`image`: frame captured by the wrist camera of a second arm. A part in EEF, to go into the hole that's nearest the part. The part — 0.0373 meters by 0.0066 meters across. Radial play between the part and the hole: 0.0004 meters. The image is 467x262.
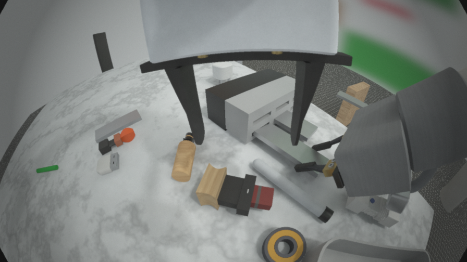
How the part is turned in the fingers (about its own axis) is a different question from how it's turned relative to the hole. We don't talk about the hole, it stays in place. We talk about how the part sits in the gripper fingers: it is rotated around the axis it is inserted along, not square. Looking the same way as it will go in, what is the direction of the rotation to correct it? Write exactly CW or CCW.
CCW
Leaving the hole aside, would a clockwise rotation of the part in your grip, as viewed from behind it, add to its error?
Yes
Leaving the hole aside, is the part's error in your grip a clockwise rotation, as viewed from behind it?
Yes
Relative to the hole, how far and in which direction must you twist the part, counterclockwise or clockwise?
Twist it 8.4° counterclockwise.
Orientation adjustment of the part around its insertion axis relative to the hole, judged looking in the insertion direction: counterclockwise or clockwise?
counterclockwise
